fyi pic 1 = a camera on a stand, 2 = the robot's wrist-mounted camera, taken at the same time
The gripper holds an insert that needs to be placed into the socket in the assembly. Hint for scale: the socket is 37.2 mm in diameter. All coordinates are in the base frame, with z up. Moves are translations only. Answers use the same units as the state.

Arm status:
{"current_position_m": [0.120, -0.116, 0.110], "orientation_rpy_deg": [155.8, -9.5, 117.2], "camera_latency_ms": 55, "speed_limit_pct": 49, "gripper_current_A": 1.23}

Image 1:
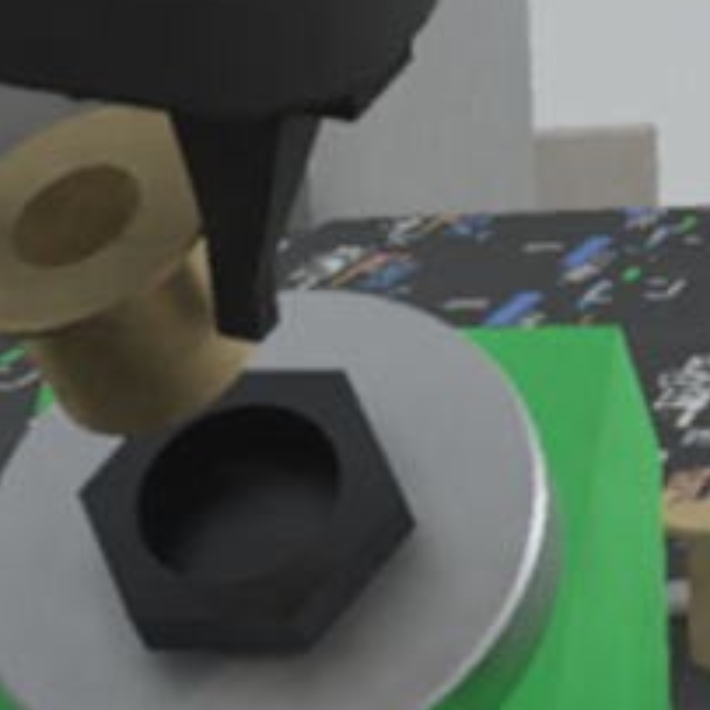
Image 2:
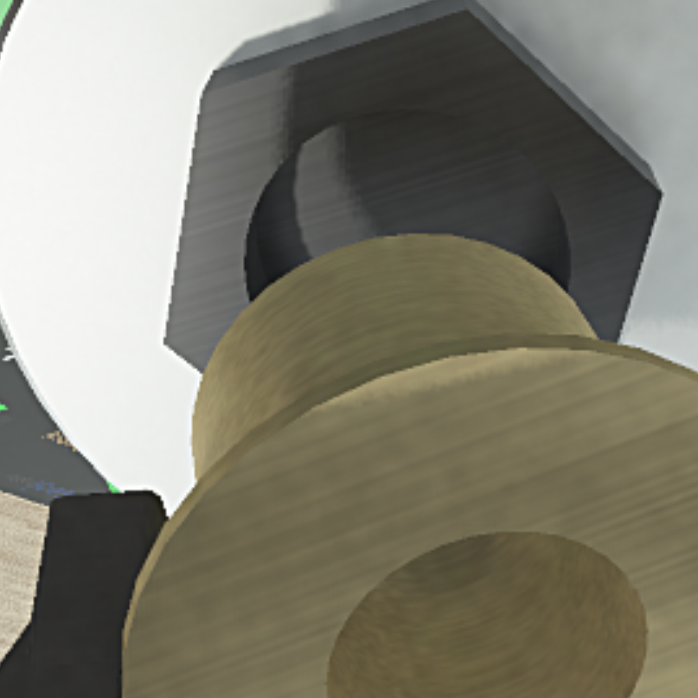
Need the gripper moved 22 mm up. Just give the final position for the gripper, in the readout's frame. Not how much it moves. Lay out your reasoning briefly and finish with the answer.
Now at [0.120, -0.116, 0.110]
Move by [0.000, 0.000, 0.022]
x: 0.120 + 0.000 = 0.120
y: -0.116 + 0.000 = -0.116
z: 0.110 + 0.022 = 0.132
Answer: [0.120, -0.116, 0.132]
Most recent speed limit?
49%
